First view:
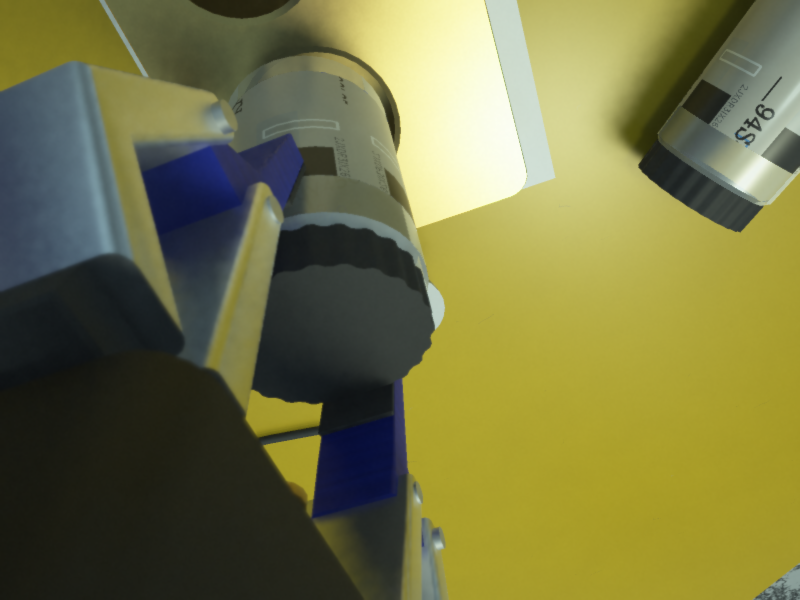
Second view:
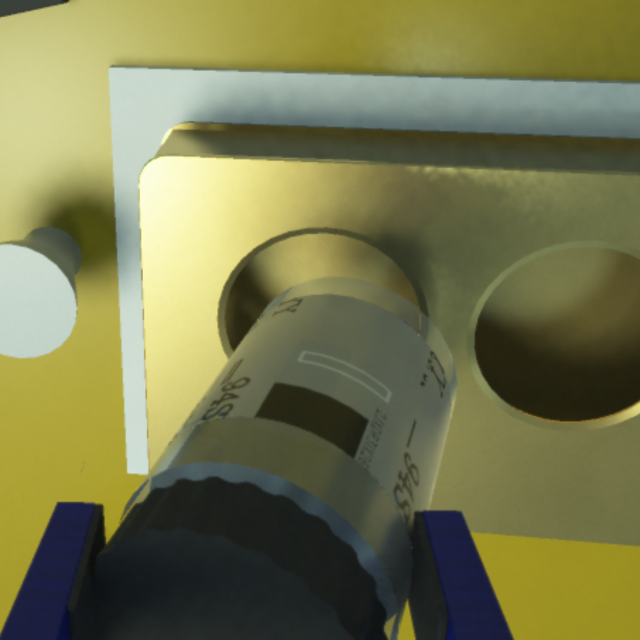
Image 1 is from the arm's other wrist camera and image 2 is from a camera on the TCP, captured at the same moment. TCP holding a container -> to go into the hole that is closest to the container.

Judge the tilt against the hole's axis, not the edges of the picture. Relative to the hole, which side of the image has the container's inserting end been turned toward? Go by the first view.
Left
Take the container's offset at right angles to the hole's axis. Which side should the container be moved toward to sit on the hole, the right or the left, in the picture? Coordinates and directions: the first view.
right
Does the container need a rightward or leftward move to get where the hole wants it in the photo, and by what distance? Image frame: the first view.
Rightward, 4.5 mm
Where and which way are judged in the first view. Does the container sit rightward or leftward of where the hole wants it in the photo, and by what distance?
Leftward, 4.5 mm
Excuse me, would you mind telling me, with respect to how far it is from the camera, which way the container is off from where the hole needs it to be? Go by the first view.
Too near the camera
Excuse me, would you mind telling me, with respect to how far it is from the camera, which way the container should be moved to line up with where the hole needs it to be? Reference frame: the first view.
Farther from the camera
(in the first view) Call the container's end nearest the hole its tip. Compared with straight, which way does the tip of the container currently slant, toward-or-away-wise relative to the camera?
Toward the camera
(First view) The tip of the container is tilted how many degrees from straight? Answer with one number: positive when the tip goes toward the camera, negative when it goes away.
+11°
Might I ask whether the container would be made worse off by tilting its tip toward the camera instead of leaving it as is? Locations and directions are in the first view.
Yes
